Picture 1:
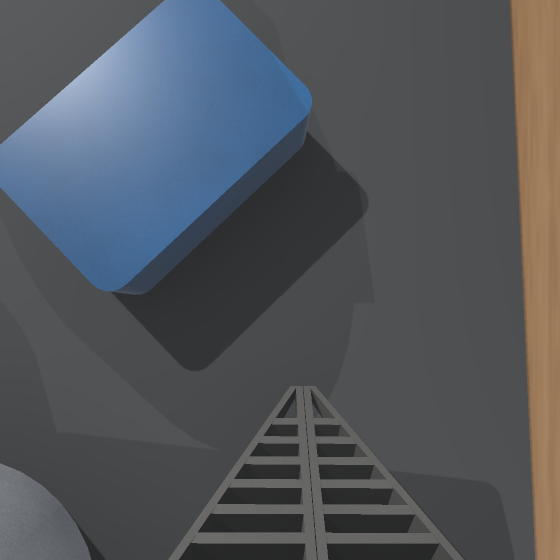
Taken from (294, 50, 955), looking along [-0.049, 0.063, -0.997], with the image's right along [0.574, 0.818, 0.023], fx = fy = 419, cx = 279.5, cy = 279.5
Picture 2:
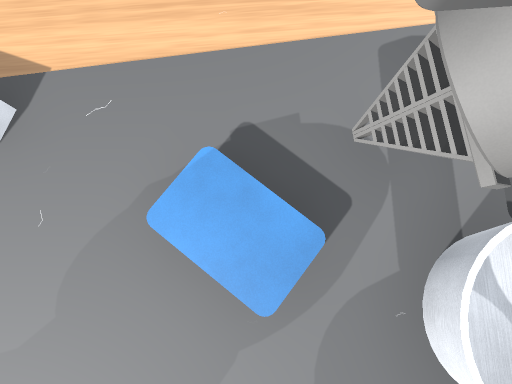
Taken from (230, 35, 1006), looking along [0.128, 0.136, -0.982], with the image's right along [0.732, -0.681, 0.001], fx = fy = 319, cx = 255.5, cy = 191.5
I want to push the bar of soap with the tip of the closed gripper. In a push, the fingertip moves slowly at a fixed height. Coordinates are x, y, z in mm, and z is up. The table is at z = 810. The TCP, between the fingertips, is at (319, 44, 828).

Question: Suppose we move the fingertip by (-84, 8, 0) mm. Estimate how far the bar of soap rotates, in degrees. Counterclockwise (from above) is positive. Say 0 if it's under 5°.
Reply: 0

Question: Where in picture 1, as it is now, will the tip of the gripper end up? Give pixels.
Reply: (166, 150)

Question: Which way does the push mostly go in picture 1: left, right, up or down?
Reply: up

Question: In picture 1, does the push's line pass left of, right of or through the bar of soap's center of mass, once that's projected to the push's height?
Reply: Through it
